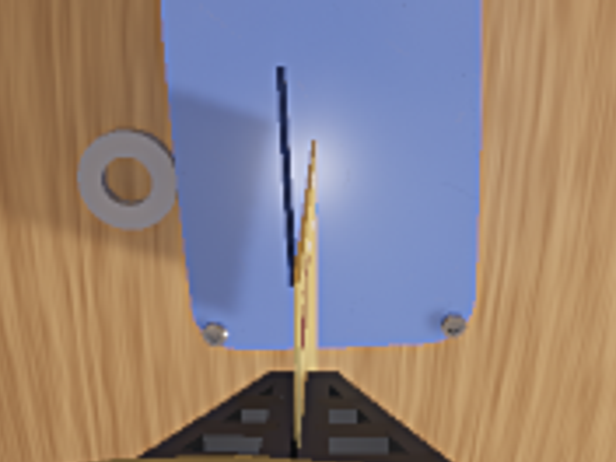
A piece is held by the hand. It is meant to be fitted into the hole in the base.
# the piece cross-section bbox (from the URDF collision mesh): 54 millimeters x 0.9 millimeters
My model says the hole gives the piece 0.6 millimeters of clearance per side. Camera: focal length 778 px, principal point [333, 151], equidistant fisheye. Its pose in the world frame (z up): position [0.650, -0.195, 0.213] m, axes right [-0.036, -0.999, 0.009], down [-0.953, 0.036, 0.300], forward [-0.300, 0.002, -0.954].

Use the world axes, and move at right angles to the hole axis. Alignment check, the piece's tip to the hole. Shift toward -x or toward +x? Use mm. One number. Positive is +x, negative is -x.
+15.2
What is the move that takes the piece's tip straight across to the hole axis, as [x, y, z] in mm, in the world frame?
[15.2, 6.0, 0.0]
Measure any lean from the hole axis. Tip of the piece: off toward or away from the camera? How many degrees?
Away, 5°
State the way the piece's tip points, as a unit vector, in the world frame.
[-0.09, -0.01, -1.00]
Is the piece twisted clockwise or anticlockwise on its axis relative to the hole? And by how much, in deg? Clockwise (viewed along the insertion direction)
clockwise, 2 degrees
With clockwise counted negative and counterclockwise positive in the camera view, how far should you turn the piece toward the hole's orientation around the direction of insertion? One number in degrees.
+2°
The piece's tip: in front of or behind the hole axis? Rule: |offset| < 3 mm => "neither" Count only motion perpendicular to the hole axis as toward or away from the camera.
behind
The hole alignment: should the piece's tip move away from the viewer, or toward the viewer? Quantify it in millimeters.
toward, 14.3 mm
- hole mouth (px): [287, 182]
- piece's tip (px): [314, 252]
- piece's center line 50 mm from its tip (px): [308, 348]
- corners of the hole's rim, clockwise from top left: [276, 68], [285, 67], [297, 285], [289, 285]
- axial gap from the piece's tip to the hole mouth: 7.2 mm
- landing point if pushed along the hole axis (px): [315, 240]
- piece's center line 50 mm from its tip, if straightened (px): [311, 370]
